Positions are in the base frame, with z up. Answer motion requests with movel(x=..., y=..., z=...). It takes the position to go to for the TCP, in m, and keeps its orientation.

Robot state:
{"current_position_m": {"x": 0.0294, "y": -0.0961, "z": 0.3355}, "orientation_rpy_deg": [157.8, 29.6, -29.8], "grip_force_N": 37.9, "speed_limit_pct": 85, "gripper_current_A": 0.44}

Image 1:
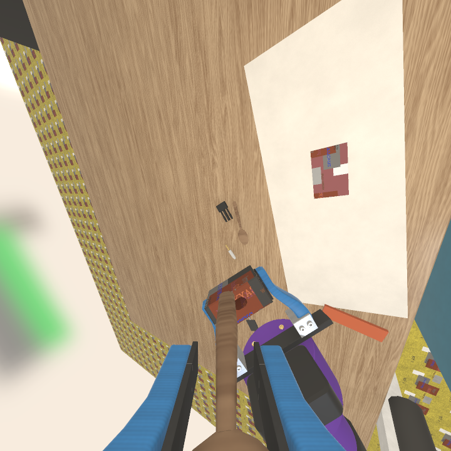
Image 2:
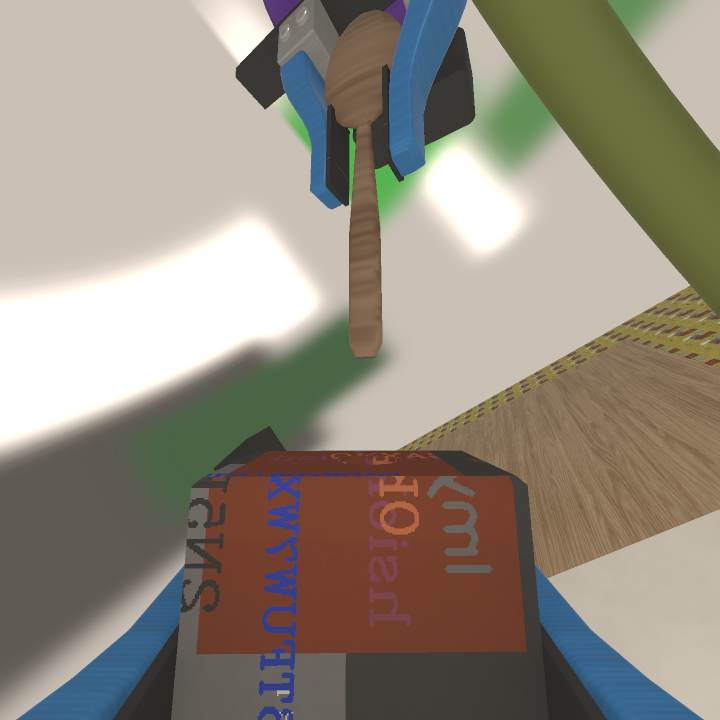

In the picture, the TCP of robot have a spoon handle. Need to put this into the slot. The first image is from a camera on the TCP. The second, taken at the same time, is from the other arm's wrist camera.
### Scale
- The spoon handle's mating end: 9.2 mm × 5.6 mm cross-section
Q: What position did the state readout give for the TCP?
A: {"x": 0.0294, "y": -0.0961, "z": 0.3355}
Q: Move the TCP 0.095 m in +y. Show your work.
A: Now at {"x": 0.0294, "y": -0.0961, "z": 0.3355}
Move by {"x": 0.0000, "y": 0.0950, "z": 0.0000}
x: 0.0294 + 0.0000 = 0.0294
y: -0.0961 + 0.0950 = -0.0011
z: 0.3355 + 0.0000 = 0.3355
=> movel(x=0.0294, y=-0.0011, z=0.3355)
